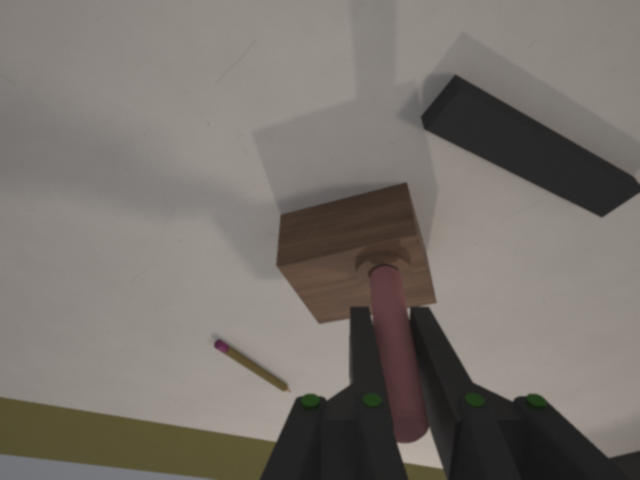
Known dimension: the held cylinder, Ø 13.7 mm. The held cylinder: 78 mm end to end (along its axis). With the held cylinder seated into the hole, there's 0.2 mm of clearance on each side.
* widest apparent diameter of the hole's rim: 31 px
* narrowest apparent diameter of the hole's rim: 18 px
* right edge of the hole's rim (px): x=398, y=271
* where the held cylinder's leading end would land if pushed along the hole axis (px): x=384, y=270
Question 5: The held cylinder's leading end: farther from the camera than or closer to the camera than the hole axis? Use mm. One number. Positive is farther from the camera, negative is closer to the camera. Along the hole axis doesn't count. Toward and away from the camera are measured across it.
-2
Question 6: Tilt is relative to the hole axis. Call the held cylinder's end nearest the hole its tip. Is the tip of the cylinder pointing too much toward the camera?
No
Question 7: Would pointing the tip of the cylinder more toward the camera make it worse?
No
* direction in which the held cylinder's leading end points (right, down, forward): [0.06, -0.47, 0.88]
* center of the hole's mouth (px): x=383, y=273
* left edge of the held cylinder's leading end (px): x=372, y=278
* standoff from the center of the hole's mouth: 4 mm
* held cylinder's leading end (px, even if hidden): x=385, y=277
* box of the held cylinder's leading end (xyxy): [372, 267, 397, 287]
